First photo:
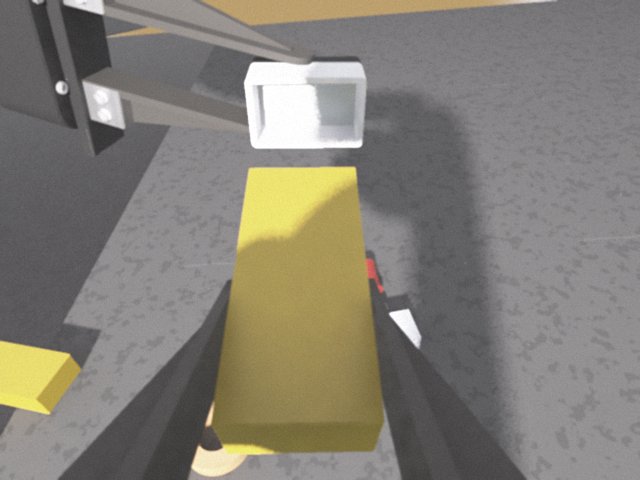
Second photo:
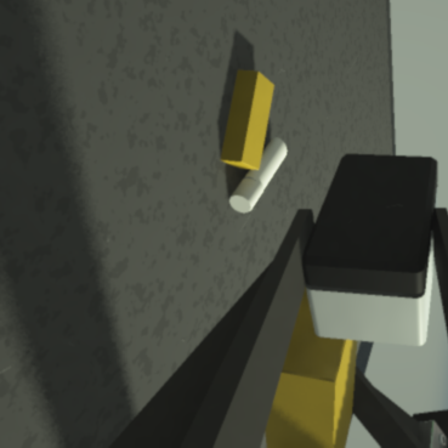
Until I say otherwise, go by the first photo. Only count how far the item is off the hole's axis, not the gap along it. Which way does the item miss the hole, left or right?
left
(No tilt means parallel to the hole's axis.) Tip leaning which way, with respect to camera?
Toward the camera.
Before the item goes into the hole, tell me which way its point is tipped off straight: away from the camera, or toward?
Toward
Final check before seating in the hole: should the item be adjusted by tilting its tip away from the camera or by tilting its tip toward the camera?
It should be adjusted by tilting its tip 8° away from the camera.
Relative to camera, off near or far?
Far
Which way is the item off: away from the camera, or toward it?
away
